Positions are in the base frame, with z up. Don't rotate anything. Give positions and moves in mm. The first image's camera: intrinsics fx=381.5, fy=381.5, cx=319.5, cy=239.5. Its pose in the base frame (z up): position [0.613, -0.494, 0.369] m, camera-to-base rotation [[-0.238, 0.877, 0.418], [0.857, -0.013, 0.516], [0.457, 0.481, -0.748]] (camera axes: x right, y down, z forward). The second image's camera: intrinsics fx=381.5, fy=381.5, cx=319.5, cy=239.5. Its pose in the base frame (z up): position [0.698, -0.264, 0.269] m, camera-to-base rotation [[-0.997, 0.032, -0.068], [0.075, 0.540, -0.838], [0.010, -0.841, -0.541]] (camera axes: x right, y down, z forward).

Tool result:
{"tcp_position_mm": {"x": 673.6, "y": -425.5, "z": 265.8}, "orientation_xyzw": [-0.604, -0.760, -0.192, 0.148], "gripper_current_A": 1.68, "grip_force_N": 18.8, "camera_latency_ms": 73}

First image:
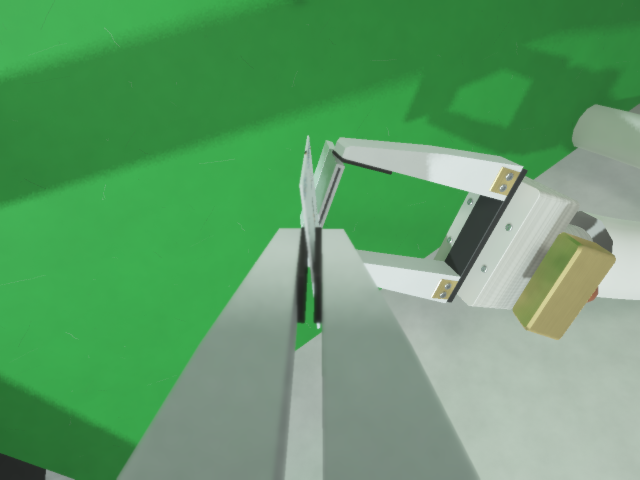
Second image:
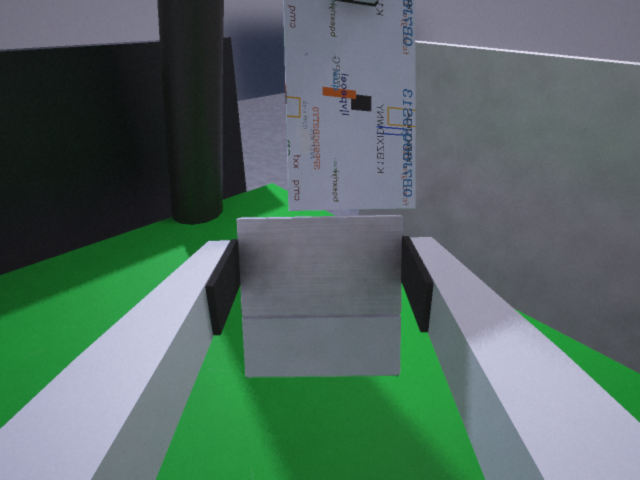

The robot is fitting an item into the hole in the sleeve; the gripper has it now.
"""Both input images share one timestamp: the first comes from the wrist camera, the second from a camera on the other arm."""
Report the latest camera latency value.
73 ms

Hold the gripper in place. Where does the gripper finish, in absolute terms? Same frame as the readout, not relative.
{"x": 673.6, "y": -425.5, "z": 265.8}
